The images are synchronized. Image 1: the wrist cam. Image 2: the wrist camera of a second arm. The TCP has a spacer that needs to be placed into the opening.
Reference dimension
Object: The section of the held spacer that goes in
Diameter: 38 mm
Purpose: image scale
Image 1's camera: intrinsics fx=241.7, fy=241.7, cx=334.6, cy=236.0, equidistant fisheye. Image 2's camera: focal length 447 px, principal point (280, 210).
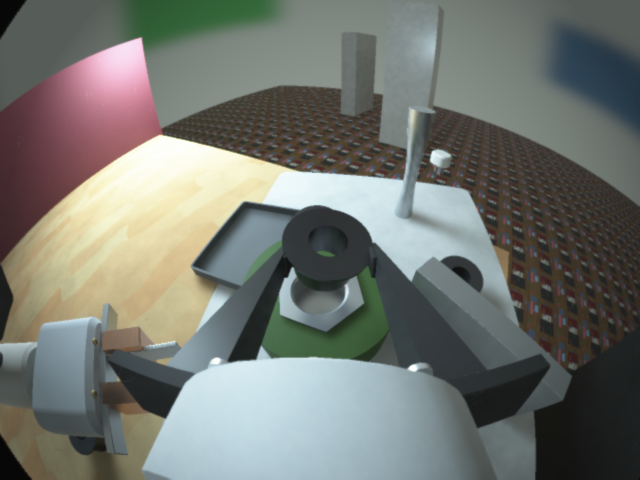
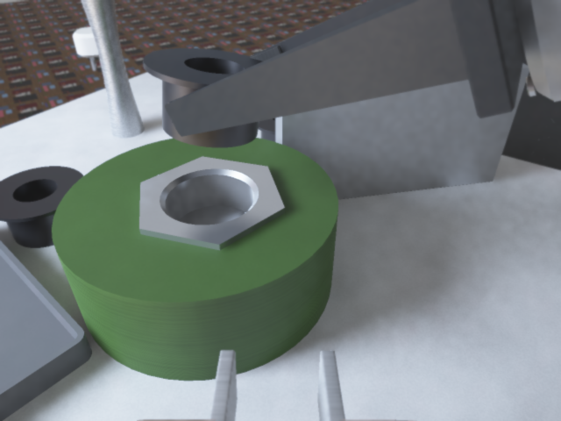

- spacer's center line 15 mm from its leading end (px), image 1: (326, 251)

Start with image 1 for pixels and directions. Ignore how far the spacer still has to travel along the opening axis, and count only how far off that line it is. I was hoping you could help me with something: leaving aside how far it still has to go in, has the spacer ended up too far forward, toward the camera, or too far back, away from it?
forward

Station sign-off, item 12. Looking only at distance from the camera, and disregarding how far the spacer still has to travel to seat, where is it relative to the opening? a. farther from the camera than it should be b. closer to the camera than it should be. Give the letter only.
b
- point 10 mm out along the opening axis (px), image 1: (318, 281)
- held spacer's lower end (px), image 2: (210, 128)

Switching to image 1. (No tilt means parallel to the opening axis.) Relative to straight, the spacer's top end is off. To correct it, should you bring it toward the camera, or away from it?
away

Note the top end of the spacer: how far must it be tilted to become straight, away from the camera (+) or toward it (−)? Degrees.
6°
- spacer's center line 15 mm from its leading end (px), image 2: (213, 91)
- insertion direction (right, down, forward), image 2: [0.01, 0.80, 0.60]
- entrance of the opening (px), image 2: (209, 194)
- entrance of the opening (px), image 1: (319, 289)
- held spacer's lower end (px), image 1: (323, 265)
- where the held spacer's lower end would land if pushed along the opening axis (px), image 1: (325, 291)

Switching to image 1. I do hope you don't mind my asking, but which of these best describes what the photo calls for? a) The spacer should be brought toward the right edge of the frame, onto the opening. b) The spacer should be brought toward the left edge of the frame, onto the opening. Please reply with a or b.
b

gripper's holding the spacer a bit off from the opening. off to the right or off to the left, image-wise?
to the right

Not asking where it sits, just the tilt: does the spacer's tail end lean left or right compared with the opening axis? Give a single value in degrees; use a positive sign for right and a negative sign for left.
8
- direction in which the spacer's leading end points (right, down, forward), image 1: [-0.15, 0.65, 0.75]
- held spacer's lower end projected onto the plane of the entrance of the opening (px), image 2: (217, 190)
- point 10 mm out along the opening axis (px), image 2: (207, 175)

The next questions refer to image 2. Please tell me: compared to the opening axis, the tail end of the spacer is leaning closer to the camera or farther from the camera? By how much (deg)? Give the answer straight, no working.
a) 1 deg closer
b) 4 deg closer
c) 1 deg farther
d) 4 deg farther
d

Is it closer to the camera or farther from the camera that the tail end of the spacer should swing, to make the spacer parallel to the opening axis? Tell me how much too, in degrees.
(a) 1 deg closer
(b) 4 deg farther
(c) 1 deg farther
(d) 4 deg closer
d

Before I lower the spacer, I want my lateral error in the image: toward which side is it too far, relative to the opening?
The right.

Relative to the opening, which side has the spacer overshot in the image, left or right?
Right
